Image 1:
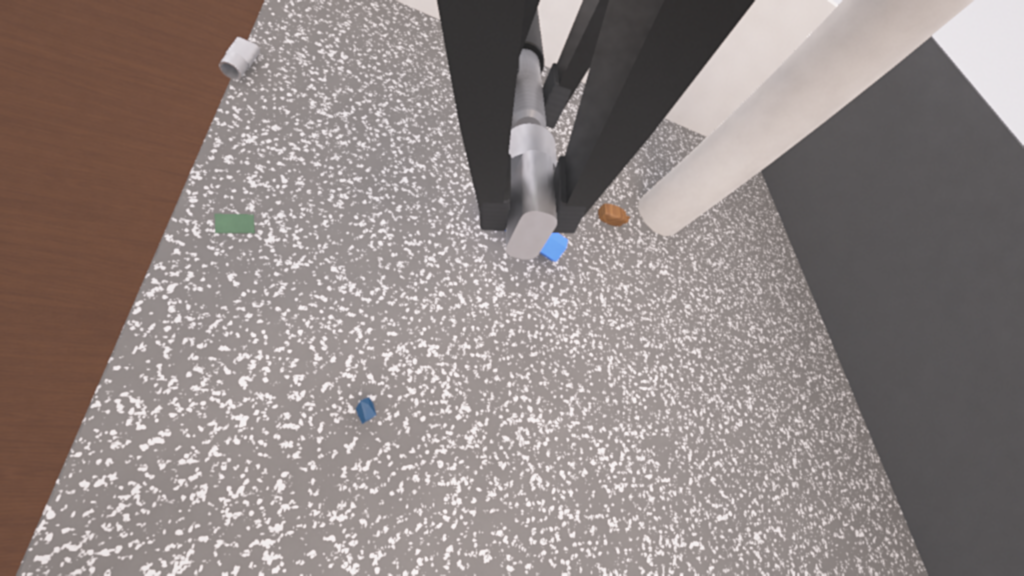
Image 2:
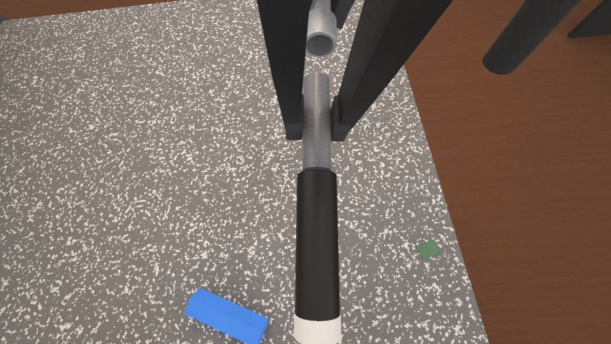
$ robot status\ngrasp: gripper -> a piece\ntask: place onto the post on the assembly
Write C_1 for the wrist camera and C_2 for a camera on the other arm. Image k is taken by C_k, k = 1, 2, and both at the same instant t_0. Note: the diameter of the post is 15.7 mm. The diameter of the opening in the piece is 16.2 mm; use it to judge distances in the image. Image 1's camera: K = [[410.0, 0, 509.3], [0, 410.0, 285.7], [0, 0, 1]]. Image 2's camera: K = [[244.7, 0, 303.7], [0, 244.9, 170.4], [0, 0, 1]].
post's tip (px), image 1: (527, 129)
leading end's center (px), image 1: (528, 147)
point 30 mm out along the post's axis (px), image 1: (530, 175)
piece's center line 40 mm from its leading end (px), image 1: (530, 223)
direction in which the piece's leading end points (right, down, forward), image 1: [0.02, -0.81, 0.58]
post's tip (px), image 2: (316, 77)
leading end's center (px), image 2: (319, 45)
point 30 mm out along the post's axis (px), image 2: (316, 34)
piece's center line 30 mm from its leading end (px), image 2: (319, 6)
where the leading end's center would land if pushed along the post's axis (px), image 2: (320, 73)
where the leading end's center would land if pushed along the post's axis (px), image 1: (527, 120)
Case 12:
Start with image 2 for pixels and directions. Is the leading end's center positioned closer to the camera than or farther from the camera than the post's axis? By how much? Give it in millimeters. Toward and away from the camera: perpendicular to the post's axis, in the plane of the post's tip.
closer, 3.7 mm
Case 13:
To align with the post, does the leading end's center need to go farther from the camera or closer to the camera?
farther
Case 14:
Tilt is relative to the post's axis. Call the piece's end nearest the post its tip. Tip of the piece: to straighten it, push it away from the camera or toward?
Away
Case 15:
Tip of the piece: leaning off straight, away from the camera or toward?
Toward
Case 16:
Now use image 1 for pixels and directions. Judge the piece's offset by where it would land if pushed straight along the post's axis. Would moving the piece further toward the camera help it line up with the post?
No
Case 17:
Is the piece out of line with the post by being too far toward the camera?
Yes
